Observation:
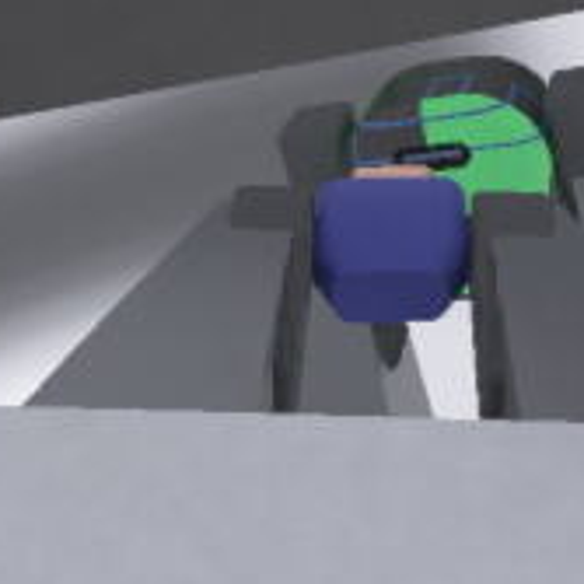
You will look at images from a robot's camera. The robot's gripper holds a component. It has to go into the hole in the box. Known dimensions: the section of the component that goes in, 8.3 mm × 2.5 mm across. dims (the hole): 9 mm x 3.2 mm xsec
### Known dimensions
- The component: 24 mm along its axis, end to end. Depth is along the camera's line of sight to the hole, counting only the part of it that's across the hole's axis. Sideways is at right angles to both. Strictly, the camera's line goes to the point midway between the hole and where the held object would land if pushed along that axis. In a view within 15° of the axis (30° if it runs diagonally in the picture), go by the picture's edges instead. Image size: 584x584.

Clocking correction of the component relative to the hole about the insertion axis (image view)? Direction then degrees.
CCW 11 deg
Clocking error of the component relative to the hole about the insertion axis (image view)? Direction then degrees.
CW 11 deg
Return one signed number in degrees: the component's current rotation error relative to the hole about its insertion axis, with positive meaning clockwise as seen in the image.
11
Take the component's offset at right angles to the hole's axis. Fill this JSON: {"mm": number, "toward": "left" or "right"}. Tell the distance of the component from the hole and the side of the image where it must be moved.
{"mm": 3, "toward": "right"}
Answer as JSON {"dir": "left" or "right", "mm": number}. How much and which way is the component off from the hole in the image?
{"dir": "left", "mm": 3}
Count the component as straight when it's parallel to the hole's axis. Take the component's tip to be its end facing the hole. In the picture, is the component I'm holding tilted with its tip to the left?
Yes
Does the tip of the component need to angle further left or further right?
Further right
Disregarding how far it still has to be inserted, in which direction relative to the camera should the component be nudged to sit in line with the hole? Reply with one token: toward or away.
away
